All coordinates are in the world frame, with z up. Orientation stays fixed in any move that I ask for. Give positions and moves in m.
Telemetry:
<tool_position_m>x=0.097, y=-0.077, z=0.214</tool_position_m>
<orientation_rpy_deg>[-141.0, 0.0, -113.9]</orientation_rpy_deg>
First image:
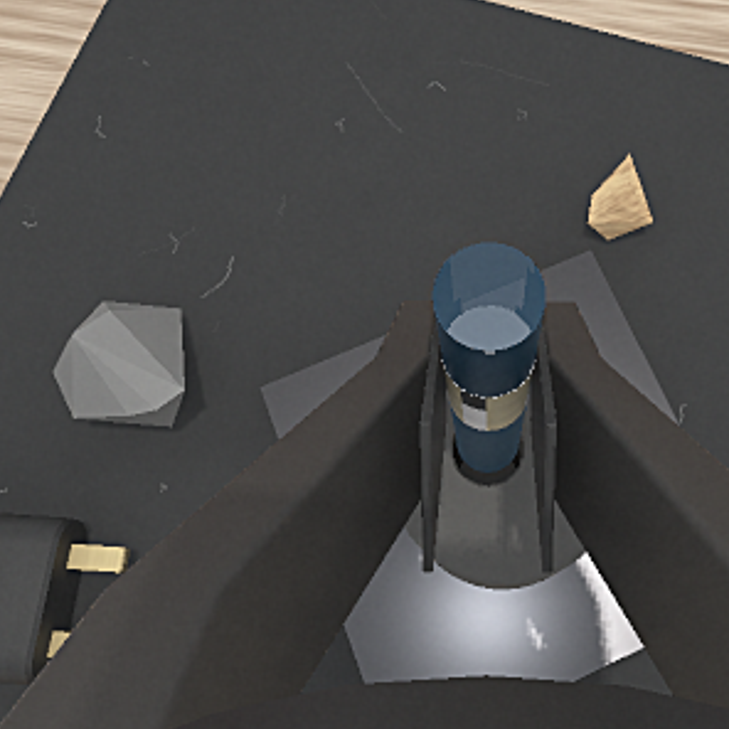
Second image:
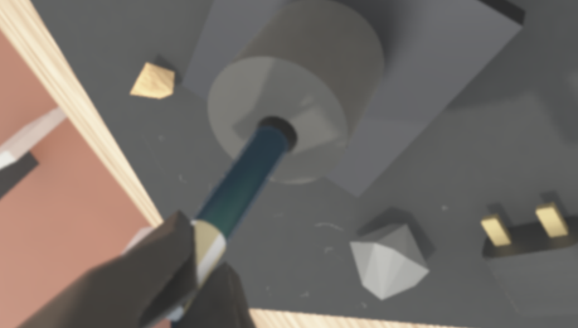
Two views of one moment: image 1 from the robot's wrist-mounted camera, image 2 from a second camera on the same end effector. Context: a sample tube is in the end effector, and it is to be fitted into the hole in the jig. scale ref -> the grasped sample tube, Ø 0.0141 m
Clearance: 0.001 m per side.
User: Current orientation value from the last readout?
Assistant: [-141.0, 0.0, -113.9]
